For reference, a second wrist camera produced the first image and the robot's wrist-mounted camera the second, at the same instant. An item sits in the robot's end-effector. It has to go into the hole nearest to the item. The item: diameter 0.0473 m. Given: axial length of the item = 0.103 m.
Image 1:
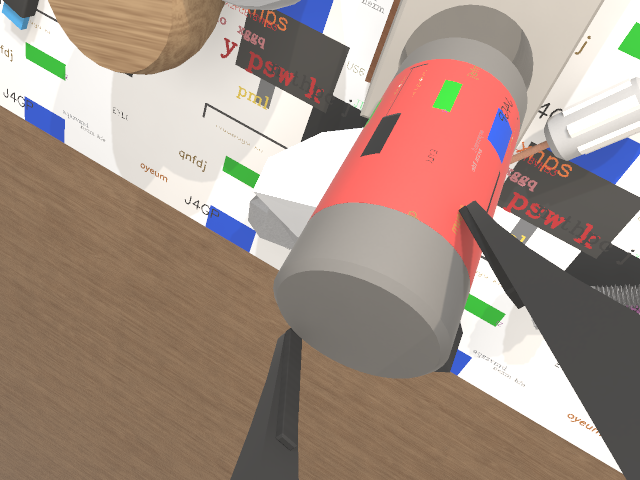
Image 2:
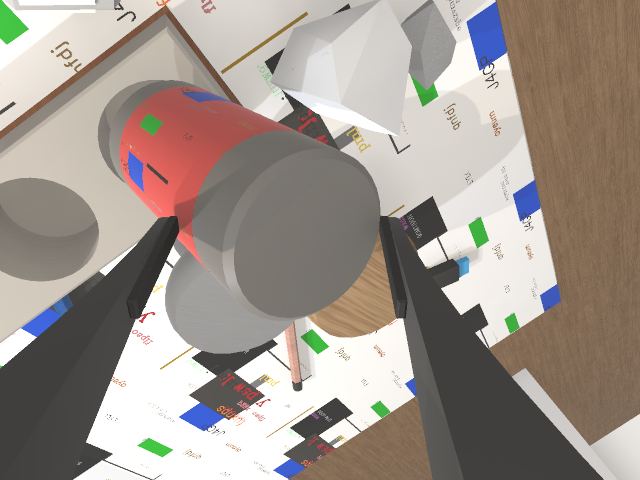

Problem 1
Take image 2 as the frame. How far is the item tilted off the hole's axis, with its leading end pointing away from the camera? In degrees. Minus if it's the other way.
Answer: 3
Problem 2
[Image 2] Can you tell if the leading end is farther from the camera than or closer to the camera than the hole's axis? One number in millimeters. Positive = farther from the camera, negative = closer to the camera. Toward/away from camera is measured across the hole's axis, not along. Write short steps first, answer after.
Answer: Image 2: leading end at (170, 141), hole at (161, 139)
Image 1: leading end at (459, 96), hole at (463, 73)
Let g be the gap along the axis, d the offset away from image 2's camera, and s the offset to the right in image 2
s ≈ 3.5 mm
In image 2 it looks 0.6 mm out along the axis: 0.3 g + 0.95 d - 0.02 s = 0.6
In image 1 it looks 7.7 mm out along the axis: 0.34 g - 0.85 d + 0.41 s = 7.7
Solving: g = 11.3 mm, d = -2.9 mm
Answer: -2.9
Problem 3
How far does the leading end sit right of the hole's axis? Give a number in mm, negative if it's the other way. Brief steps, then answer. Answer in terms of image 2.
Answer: Leading end at (170, 141), hole at (161, 139)
Gap along the axis ≈ 11.2 mm
Pushed straight in, it lands at (169, 132)
Its miss has a component of 8.9 px right
Scale that way ≈ 2.53 px/mm
Offset = 8.9 / 2.53 = 3.5 mm
Answer: 3.5
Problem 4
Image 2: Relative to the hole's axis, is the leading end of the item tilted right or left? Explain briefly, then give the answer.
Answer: Leading end at (170, 141)
50 mm back along its center line: (223, 179)
If it were straight, that would be at (174, 190)
The difference has a component of 49.8 px right
At about 3.19 px/mm, that's 49.8 / 3.19 = 15.6 mm
Its tail end leans asin(15.6 / 50) = 18° that way, so its leading end points left
Answer: Left
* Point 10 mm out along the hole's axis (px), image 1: (464, 83)
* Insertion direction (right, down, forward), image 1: [0.19, -0.59, 0.79]
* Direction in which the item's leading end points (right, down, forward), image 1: [0.40, -0.71, 0.58]
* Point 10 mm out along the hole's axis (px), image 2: (161, 147)
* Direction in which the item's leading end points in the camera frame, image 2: [-0.55, -0.38, 0.75]
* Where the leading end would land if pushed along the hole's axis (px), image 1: (458, 85)
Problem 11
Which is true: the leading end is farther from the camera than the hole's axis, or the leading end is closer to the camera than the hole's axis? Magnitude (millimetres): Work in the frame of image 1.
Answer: 4.2 mm farther
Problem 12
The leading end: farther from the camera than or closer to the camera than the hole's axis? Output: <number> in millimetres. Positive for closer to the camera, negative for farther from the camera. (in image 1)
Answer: -4.2
